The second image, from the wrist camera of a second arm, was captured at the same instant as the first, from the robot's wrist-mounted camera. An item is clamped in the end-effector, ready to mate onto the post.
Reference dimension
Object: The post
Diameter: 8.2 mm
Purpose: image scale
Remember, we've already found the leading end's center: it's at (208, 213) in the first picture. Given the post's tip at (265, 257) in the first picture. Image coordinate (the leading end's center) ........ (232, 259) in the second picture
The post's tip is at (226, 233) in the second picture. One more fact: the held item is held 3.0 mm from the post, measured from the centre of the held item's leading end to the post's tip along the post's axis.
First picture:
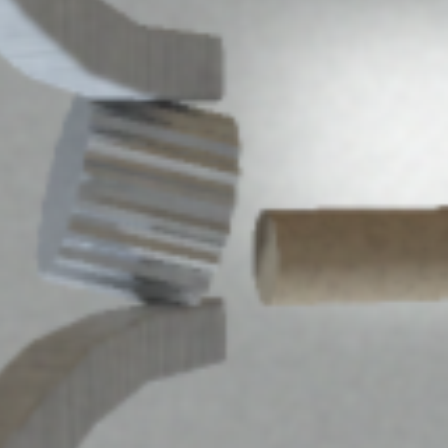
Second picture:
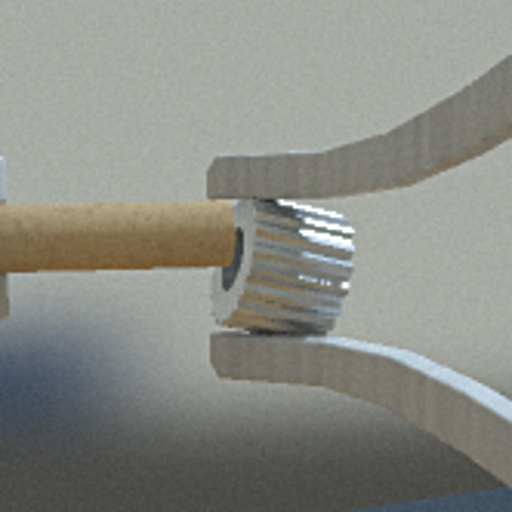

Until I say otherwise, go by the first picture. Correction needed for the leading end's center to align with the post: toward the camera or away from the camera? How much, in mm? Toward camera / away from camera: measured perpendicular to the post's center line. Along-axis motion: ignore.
Toward, 7.6 mm

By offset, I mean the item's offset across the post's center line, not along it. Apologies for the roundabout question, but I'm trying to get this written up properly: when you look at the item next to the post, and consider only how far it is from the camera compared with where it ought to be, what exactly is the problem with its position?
It's too far from the camera

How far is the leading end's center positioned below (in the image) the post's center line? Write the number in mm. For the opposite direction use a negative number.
-3.9

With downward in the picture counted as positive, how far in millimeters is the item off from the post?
-3.9 mm
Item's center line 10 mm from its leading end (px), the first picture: (99, 188)
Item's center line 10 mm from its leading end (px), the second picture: (304, 274)
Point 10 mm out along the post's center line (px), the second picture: (302, 232)
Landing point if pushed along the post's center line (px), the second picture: (209, 259)
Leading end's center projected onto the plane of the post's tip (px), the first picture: (241, 213)
